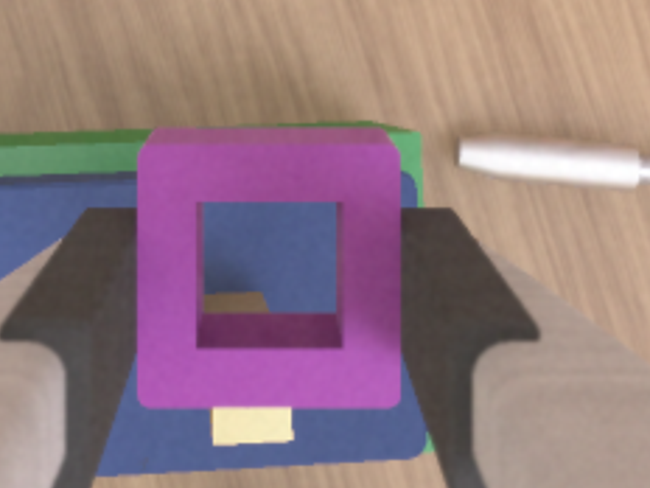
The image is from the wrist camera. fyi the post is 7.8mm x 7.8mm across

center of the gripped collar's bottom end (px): x=269, y=246
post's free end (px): x=251, y=402
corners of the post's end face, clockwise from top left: x=211, y=363, x=289, y=359, x=292, y=440, x=213, y=445
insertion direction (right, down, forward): [-0.08, 0.09, 0.99]
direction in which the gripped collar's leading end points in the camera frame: [0.00, 0.00, 1.00]
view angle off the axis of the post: 15°
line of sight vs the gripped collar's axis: 13°
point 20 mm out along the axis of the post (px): x=267, y=465

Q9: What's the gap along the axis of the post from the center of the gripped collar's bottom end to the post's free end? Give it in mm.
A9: Can't tell exactly from nearly end-on: roughly 1 to 15 mm. A look from the side would help.
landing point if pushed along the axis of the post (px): x=265, y=240
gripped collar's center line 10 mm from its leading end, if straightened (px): x=278, y=261
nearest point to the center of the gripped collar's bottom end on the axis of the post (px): x=254, y=413

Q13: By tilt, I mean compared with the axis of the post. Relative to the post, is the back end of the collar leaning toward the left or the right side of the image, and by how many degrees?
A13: Toward the left side, 4 degrees

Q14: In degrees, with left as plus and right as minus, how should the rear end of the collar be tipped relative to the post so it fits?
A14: -4°

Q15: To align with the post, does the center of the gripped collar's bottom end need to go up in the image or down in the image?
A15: down

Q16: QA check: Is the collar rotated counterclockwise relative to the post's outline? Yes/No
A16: No

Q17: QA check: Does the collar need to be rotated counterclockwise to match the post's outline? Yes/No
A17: Yes

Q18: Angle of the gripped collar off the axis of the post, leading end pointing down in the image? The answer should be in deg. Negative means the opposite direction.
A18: -5

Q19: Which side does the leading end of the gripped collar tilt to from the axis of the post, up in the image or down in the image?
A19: up
